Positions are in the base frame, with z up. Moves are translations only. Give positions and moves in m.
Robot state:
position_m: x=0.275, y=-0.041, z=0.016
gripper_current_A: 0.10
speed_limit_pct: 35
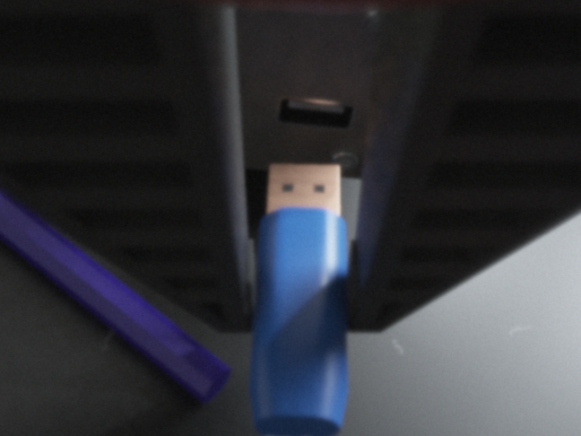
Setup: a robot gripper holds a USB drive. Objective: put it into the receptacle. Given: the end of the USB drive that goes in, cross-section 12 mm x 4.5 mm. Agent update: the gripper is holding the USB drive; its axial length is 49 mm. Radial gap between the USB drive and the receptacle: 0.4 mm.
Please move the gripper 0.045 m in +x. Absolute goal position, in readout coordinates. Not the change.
x=0.320, y=-0.041, z=0.016
